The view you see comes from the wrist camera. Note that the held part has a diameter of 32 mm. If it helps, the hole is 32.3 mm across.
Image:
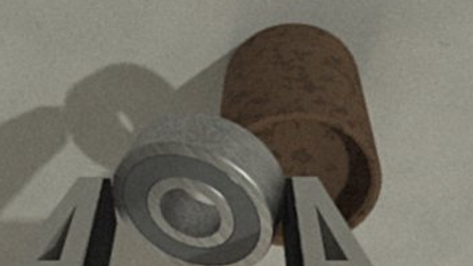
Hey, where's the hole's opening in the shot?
(296,185)

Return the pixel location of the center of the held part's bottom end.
(207,180)

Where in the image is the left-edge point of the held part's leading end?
(132,164)

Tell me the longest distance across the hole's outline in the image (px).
149

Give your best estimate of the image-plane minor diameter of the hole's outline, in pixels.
118

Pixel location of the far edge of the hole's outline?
(291,240)

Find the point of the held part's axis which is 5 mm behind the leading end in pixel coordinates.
(198,197)

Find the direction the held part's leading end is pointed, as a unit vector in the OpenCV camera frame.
[0.31, -0.61, 0.72]

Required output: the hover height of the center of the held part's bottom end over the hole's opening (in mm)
11

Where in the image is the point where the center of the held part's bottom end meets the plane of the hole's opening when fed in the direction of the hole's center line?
(211,148)

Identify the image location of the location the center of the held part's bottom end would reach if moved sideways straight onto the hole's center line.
(297,219)

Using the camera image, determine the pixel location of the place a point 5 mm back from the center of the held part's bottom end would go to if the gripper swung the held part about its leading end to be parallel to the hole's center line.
(205,197)

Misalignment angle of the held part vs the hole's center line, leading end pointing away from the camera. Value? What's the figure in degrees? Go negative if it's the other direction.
-3

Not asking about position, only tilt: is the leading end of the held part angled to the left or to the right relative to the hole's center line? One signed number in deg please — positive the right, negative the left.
15

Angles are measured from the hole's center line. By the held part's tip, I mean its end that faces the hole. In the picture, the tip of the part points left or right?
right

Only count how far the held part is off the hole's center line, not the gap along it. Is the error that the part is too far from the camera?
No

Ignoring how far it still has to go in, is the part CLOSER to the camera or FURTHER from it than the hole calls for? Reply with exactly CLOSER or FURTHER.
CLOSER
